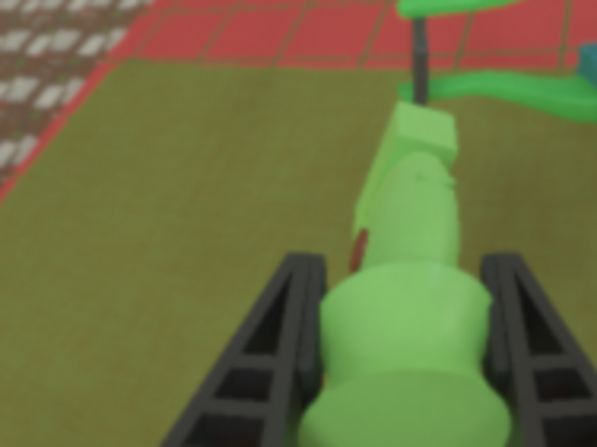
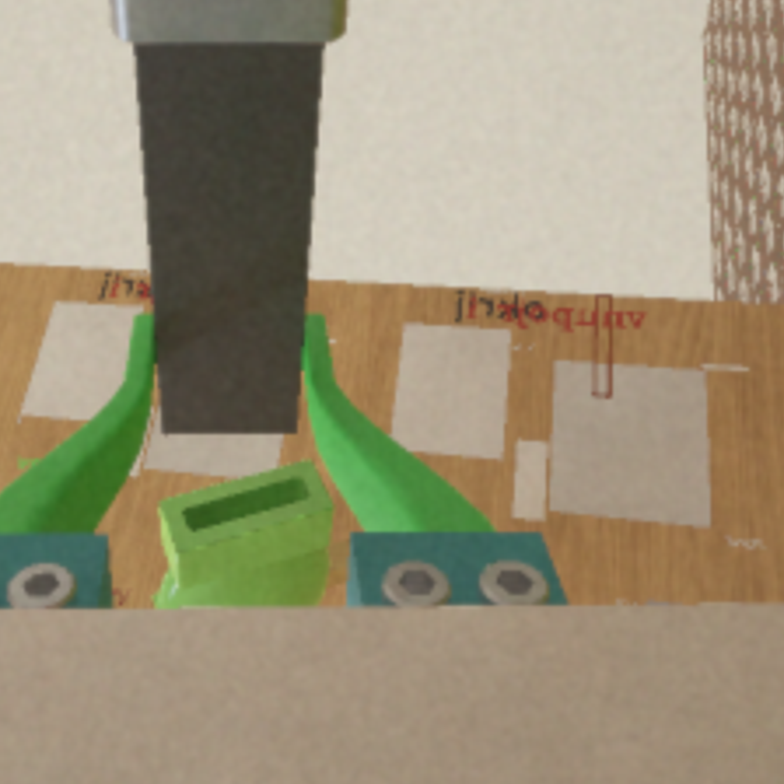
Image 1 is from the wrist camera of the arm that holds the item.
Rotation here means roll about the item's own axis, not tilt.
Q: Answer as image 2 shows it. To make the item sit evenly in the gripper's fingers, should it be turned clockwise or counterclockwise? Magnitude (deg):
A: Clockwise, 18.3 degrees
